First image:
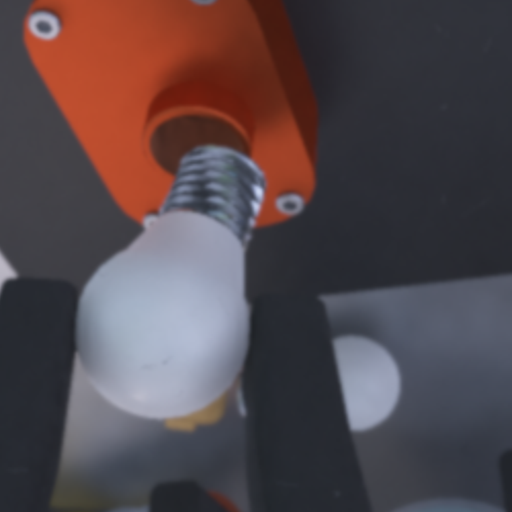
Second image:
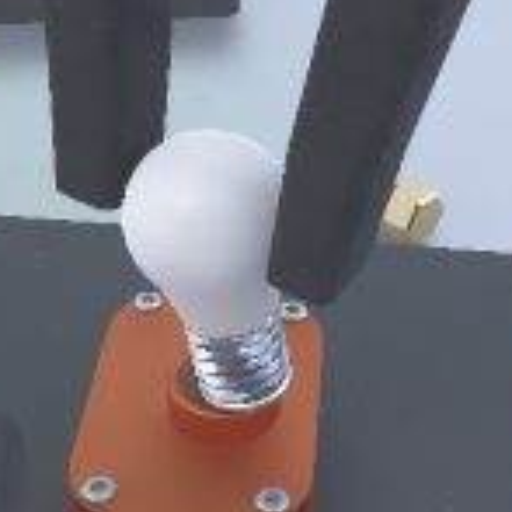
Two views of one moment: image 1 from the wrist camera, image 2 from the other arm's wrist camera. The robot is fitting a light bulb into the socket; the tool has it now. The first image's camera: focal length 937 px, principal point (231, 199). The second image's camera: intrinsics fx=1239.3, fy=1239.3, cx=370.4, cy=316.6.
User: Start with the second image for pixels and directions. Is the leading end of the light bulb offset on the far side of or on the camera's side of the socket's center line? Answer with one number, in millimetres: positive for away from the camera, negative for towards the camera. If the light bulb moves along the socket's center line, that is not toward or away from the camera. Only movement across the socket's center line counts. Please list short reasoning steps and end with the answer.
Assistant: The second image: leading end at (246, 382), socket at (224, 377)
The first image: leading end at (224, 174), socket at (196, 149)
Let g be the gap along the axis, d the offset away from the second image's camera, and s the offset to the right in the second image
s ≈ 3.3 mm
In the second image it looks -0.7 mm out along the axis: 0.76 g + 0.65 d - 0.01 s = -0.7
In the first image it looks 3.0 mm out along the axis: 0.71 g - 0.6 d - 0.38 s = 3.0
Solving: g = 2.6 mm, d = -4.0 mm
Final answer: -4.0
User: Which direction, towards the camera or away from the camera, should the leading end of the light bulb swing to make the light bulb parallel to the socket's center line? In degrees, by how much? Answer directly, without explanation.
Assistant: 2° away
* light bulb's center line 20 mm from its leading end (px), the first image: (183, 276)
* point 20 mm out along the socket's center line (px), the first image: (178, 249)
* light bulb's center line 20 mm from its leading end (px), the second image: (222, 272)
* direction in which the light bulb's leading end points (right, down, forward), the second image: [0.11, 0.80, 0.59]
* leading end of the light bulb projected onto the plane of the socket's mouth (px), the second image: (246, 395)
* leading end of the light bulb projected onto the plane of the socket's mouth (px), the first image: (226, 163)
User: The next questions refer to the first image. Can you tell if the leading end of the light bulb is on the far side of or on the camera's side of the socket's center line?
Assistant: far side
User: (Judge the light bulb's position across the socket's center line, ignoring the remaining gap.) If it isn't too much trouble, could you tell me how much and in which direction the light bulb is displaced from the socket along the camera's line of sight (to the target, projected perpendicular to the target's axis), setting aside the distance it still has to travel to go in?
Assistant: 1.8 mm away from the camera
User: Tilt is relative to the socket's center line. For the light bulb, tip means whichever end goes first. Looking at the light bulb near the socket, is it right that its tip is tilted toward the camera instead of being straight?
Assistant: Yes
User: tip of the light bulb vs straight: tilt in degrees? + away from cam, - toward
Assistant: -4°
